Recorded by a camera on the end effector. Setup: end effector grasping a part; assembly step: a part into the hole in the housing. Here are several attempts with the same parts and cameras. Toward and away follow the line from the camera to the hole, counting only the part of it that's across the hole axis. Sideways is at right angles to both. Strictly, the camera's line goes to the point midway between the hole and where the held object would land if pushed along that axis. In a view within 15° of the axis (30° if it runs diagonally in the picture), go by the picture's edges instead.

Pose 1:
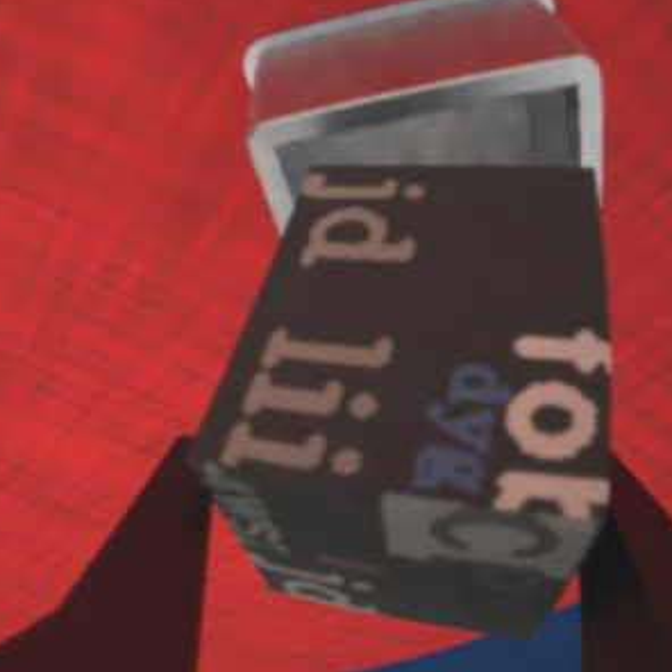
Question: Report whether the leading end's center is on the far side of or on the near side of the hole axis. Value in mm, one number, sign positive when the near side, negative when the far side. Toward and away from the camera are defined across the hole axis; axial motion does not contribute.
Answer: 0
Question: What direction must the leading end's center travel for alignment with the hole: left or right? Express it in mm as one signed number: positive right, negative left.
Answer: 0
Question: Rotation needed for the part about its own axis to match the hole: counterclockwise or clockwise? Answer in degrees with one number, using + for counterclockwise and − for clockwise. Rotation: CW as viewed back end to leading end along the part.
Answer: 3
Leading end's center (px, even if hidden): (456, 266)
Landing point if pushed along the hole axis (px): (449, 235)
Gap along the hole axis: 7 mm

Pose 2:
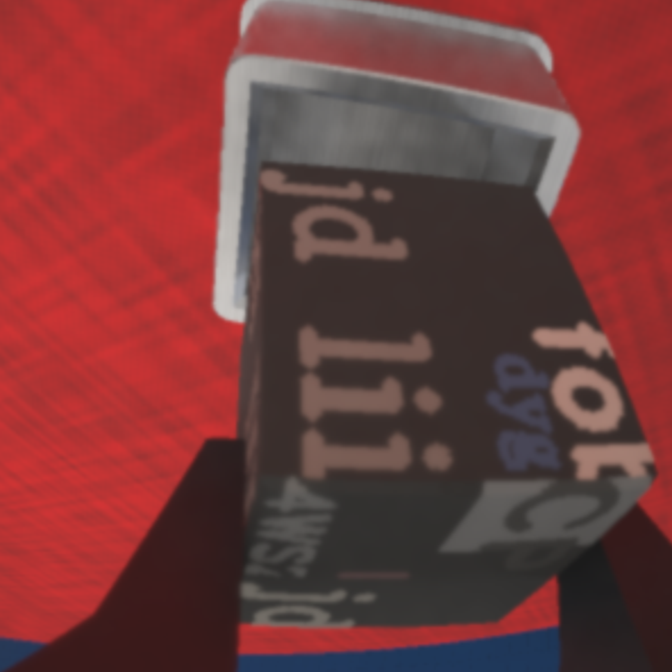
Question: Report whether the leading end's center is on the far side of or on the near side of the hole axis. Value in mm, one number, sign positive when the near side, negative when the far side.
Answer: -3
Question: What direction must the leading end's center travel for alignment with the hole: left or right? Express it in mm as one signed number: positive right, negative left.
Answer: 0
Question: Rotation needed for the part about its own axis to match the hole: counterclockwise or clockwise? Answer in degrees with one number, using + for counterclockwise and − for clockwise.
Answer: 0
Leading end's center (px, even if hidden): (375, 276)
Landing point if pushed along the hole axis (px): (376, 245)
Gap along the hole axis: 7 mm

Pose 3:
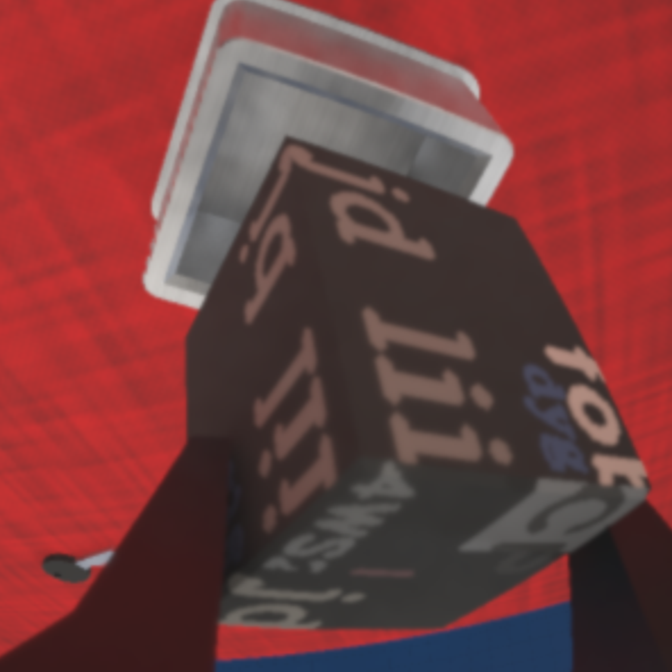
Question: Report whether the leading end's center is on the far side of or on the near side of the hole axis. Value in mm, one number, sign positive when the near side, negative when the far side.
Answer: 0
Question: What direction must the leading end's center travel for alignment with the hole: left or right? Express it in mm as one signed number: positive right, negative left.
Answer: -3
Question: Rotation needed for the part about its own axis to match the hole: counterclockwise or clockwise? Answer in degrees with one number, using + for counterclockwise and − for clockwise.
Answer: 3
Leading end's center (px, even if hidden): (347, 275)
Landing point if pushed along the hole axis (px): (337, 219)
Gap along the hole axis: 16 mm

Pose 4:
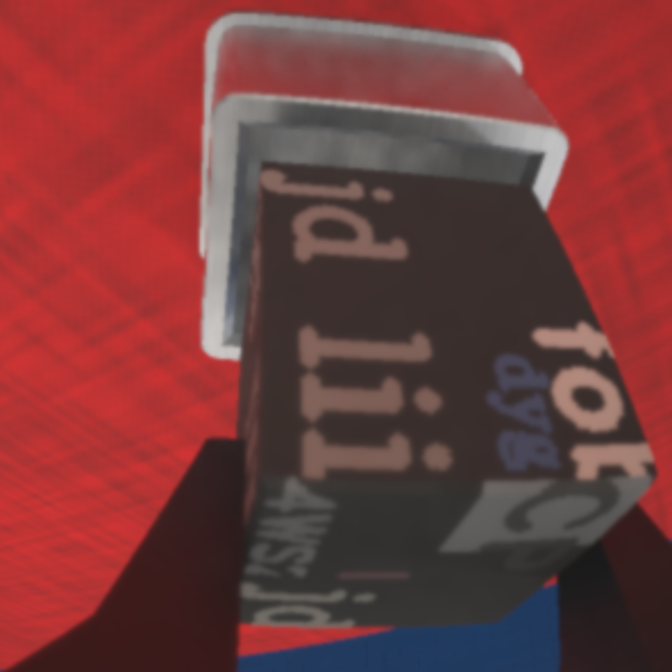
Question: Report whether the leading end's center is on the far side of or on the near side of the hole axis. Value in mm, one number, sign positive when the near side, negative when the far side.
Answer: 0
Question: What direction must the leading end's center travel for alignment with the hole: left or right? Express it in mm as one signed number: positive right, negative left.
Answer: 0
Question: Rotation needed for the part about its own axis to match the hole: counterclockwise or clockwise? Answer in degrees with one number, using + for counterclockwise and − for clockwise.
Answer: 0
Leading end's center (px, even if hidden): (375, 276)
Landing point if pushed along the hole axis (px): (372, 259)
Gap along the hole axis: 4 mm
